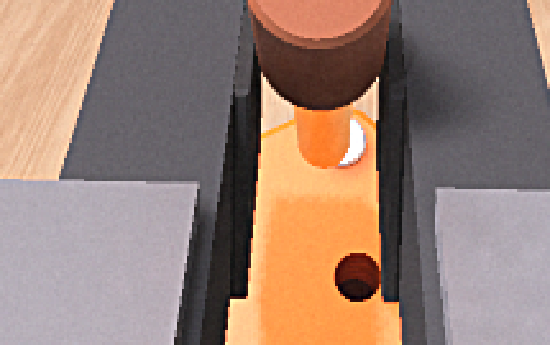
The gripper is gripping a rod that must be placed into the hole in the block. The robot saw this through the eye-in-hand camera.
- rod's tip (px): [324, 141]
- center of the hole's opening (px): [357, 277]
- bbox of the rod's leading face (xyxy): [297, 114, 350, 168]
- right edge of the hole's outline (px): [381, 277]
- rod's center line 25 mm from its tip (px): [322, 98]
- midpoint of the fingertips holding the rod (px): [320, 57]
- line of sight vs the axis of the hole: 8.2°
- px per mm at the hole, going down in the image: 8.6

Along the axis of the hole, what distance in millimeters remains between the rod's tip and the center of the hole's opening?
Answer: Can't tell exactly when looking along the axis: about 32 to 55 mm. A look from the side would help.
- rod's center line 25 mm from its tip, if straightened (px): [326, 78]
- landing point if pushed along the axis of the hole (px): [321, 218]

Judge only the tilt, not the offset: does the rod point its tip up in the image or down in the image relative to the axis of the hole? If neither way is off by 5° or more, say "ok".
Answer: ok

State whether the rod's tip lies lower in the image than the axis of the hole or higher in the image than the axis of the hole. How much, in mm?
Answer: 6.8 mm higher

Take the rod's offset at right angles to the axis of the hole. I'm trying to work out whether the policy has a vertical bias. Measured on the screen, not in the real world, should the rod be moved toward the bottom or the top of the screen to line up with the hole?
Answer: Bottom

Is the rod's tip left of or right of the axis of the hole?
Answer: left

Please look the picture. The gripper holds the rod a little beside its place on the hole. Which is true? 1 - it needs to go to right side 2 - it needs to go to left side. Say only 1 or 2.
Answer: 1

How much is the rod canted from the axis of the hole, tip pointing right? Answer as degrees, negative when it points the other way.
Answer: 0.7
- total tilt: 4.0°
